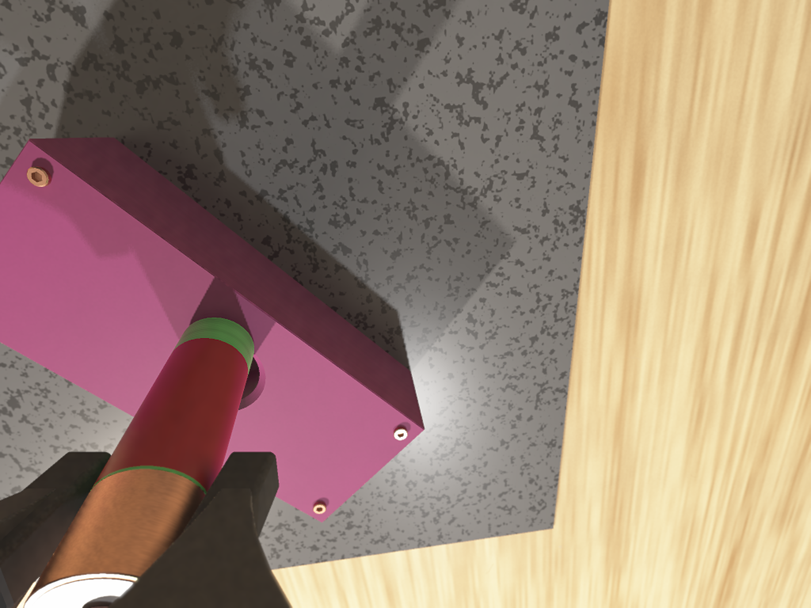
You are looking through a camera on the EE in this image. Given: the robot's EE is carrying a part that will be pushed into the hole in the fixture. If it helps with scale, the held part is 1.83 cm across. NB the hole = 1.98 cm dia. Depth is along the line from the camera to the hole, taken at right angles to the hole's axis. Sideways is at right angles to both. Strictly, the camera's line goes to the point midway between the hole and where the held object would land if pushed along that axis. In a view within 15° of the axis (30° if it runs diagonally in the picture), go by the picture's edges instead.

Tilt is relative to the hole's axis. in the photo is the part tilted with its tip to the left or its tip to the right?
left
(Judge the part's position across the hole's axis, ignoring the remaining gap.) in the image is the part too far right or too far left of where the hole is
too far left
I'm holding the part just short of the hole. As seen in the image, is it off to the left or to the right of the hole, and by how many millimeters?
To the left, 4.4 mm
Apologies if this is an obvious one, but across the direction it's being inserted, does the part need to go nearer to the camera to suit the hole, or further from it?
further
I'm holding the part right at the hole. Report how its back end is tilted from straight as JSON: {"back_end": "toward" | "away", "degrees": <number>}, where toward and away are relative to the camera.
{"back_end": "away", "degrees": 3}
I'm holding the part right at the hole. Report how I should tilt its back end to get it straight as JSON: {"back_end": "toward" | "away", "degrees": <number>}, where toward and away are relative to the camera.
{"back_end": "toward", "degrees": 3}
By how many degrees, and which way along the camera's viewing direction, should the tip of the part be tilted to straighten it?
3° away from the camera
